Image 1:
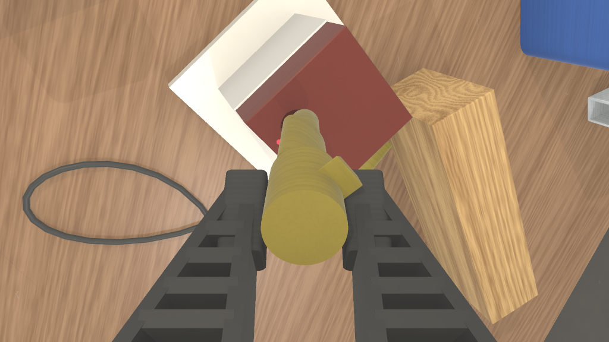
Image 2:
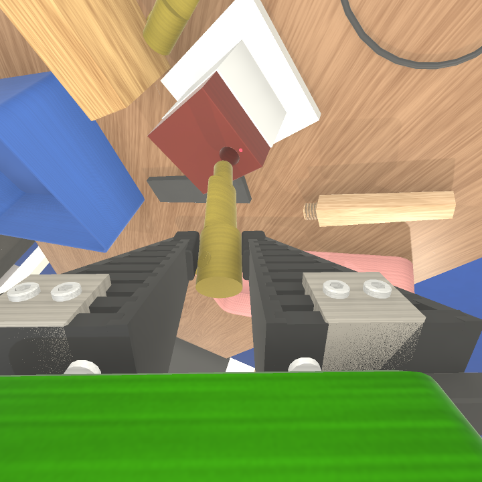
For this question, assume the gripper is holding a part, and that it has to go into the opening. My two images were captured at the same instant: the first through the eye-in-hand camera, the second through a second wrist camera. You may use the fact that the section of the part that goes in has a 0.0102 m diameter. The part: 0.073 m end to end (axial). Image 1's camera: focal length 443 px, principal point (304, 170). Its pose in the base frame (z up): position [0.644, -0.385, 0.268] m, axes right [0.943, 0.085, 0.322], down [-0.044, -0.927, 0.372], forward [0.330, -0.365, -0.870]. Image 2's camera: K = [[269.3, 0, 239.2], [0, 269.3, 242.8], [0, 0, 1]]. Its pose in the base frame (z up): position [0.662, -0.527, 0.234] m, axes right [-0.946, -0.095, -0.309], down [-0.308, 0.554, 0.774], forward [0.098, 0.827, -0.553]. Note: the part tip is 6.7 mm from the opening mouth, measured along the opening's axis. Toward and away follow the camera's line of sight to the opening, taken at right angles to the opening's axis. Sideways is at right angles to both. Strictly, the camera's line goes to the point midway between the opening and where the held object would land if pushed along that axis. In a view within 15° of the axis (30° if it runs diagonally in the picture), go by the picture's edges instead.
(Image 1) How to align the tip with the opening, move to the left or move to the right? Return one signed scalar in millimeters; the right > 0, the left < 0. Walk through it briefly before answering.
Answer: Tip at (304, 122), opening at (296, 125)
Gap along the axis ≈ 6.7 mm
Pushed straight in, it lands at (298, 117)
Its miss has a component of 2.7 px to the right
Scale that way ≈ 2.57 px/mm
Offset = 2.7 / 2.57 = 1.1 mm
Answer: -1.1

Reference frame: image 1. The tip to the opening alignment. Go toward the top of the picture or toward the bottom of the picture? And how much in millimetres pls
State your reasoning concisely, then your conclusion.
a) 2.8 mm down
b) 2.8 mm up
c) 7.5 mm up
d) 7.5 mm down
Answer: Tip at (304, 122), opening at (296, 125)
Gap along the axis ≈ 6.7 mm
Pushed straight in, it lands at (298, 117)
Its miss has a component of 7.3 px toward the top of the picture
Scale that way ≈ 2.58 px/mm
Offset = 7.3 / 2.58 = 2.8 mm
Answer: a

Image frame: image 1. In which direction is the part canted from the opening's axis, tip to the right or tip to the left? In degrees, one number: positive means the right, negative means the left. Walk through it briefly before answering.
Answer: Tip at (304, 122)
50 mm back along its center line: (304, 182)
If it were straight, that would be at (366, 175)
The difference has a component of 58.4 px to the left
At about 3.63 px/mm, that's 58.4 / 3.63 = 16.1 mm
Its tail end leans asin(16.1 / 50) = 19° that way, so its tip points to the right
Answer: 19
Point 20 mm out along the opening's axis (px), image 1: (314, 141)
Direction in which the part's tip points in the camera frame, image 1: [0.00, -0.41, 0.91]
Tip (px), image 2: (223, 167)
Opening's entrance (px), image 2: (229, 156)
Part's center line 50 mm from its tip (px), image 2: (220, 241)
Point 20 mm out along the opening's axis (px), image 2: (216, 179)
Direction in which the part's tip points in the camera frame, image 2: [-0.01, -0.81, 0.59]
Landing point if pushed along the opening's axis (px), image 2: (227, 160)

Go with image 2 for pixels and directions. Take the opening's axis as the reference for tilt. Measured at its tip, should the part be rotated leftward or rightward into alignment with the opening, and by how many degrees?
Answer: Rightward, 17°
